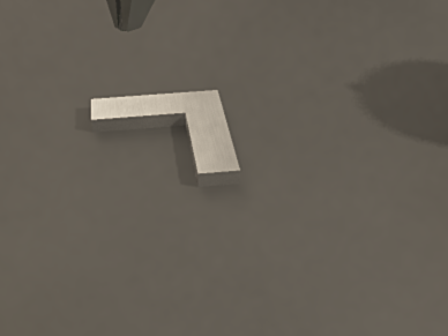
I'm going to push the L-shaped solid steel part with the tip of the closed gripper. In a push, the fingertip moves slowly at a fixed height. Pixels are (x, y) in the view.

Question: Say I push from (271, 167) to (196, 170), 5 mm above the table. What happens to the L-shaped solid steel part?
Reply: It slides, and turns clockwise by about 25° (seen from above).
